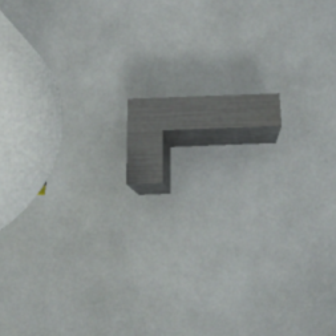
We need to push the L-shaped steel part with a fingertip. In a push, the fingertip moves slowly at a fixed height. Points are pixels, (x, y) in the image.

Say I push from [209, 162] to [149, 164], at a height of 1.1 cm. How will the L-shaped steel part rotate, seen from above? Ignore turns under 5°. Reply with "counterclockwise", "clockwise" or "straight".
clockwise
